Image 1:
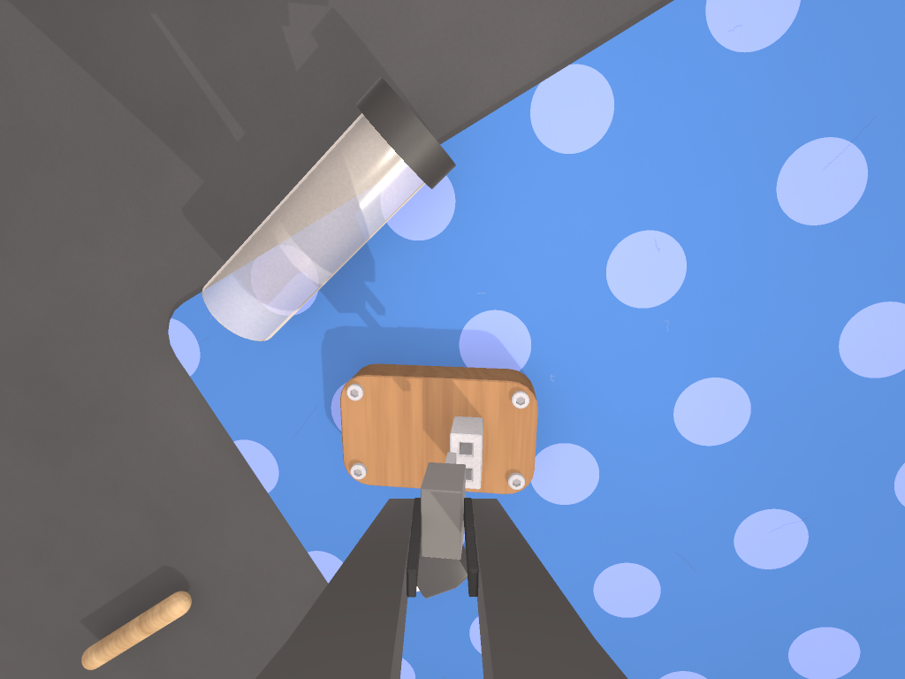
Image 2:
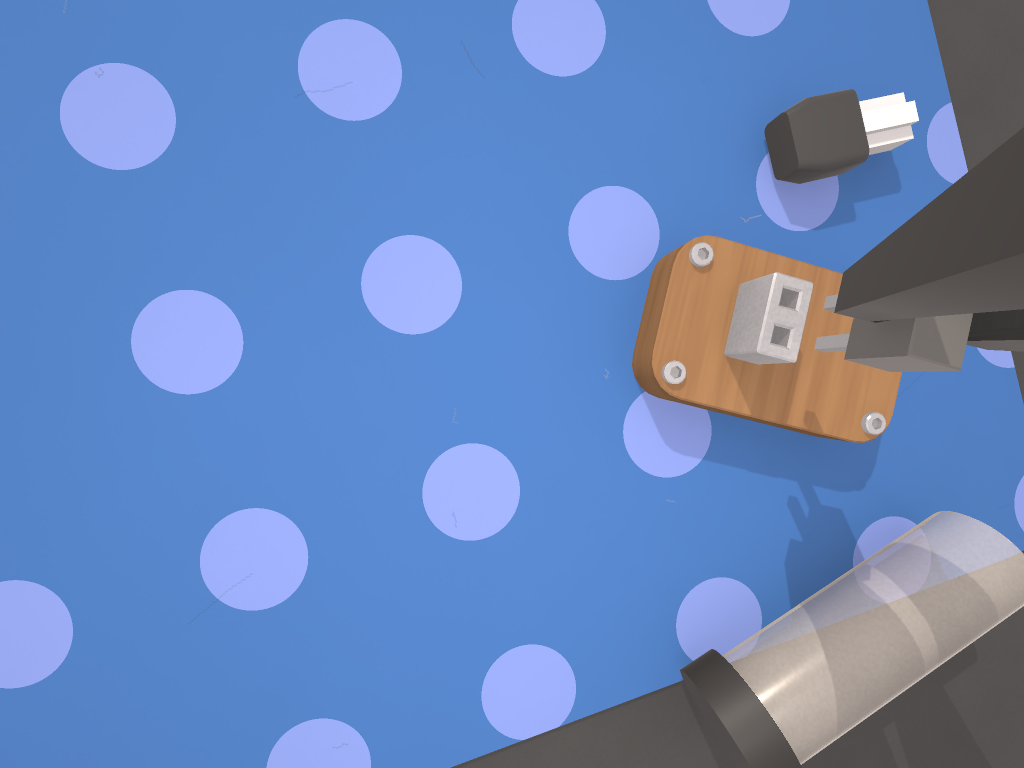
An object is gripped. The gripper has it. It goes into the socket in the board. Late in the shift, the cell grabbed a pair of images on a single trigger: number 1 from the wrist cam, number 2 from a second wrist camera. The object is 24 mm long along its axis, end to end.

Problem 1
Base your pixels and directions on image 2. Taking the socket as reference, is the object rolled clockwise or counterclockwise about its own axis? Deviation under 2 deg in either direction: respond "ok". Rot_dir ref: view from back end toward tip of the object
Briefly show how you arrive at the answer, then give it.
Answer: Across its tip, its midline runs from [819, 350] to [831, 298]
Matched to the socket, that would run from [819, 350] to [831, 298]
So it's rolled about 0°
=> ok
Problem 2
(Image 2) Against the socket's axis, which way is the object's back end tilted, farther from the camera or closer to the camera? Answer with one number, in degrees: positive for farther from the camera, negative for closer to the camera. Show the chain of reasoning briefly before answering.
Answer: Tip at [825, 324]
10 mm back along its center line: [869, 318]
If it were straight, that would be at [869, 318]
The difference has a component of 0.0 px closer to the camera
At about 5.26 px/mm, that's 0.0 / 5.26 = 0.0 mm
Its back end leans asin(0.0 / 10) = 0° that way
=> 0
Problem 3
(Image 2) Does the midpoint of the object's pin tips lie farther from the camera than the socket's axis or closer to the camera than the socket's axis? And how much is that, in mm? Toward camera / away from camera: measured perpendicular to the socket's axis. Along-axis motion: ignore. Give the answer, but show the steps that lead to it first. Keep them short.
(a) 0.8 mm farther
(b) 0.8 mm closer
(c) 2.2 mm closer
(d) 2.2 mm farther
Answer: Image 2: tip at [825, 324], socket at [786, 317]
Image 1: tip at [451, 469], socket at [465, 462]
Let g be the gap along the axis, d the offset away from image 2's camera, and s the offset downward in image 2
s ≈ 2.7 mm
In image 2 it looks 6.2 mm out along the axis: 0.59 g + 0.8 d - 0.02 s = 6.2
In image 1 it looks -3.3 mm across the axis (right is positive): -0.87 d - 0.5 s = -3.3
Solving: g = 7.6 mm, d = 2.2 mm
=> d
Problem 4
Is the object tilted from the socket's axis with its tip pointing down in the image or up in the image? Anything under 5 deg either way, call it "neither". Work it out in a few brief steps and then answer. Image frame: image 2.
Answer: Tip at [825, 324]
10 mm back along its center line: [869, 318]
If it were straight, that would be at [869, 318]
The difference has a component of 0.0 px down in the image
At about 5.82 px/mm, that's 0.0 / 5.82 = 0.0 mm
Its back end leans asin(0.0 / 10) = 0° that way
=> neither
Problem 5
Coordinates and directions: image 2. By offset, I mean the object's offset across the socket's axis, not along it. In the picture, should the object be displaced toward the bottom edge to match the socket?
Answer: No
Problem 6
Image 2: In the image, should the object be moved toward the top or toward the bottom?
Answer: Top
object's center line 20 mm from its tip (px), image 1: [442, 515]
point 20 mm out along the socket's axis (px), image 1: [459, 503]
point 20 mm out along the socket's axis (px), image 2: [867, 302]
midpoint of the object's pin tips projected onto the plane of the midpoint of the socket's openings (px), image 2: [798, 328]
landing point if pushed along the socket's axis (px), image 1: [454, 456]
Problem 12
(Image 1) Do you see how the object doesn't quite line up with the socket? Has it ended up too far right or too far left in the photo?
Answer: It's ended up too far left.
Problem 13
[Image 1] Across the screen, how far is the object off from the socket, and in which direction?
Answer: 3.3 mm to the left
